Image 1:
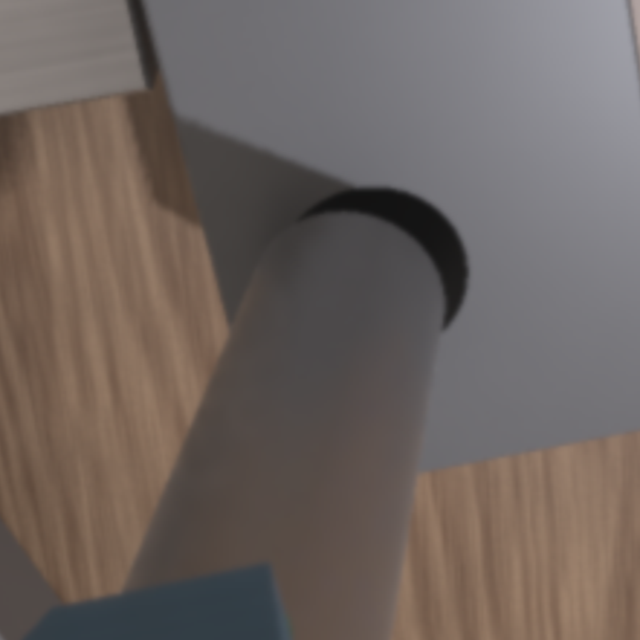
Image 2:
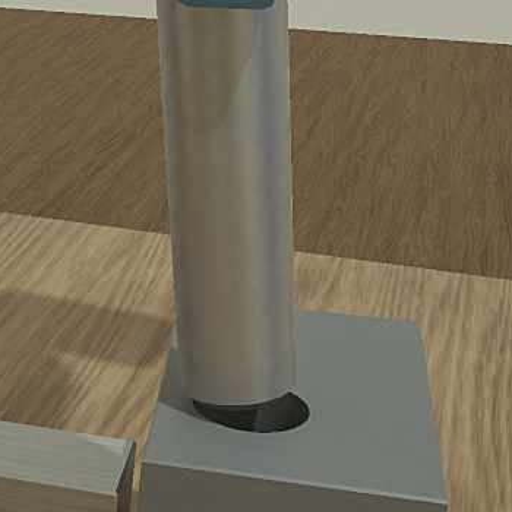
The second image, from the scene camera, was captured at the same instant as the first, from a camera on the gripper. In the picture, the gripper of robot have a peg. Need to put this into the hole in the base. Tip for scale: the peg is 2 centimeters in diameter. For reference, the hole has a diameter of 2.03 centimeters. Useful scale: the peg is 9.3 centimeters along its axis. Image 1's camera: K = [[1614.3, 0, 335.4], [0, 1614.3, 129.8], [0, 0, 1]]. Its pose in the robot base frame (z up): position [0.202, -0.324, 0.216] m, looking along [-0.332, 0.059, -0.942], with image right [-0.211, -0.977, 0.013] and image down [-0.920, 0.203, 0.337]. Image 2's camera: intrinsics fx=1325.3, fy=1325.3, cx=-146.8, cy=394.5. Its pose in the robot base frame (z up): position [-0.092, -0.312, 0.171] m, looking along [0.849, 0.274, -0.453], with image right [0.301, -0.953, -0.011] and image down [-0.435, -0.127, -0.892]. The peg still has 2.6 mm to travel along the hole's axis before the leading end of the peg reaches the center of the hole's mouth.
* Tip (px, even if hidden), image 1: [350, 292]
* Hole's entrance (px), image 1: [372, 275]
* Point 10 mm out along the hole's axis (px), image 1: [376, 317]
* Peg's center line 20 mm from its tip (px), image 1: [322, 389]
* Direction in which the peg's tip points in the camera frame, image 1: [0.14, -0.36, 0.92]
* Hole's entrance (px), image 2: [250, 405]
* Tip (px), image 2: [237, 391]
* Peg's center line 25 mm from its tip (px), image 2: [232, 259]
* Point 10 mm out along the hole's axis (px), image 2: [257, 355]
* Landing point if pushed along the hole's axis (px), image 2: [235, 404]
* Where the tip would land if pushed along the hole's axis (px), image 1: [349, 281]
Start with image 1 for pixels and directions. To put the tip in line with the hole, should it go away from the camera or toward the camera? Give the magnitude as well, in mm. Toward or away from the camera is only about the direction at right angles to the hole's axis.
0.5 mm toward
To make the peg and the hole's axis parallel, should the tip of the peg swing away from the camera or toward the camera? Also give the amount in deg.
1° away
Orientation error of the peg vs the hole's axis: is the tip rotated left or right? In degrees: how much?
9° right
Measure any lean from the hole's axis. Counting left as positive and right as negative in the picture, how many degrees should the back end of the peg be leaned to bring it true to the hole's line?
-9°
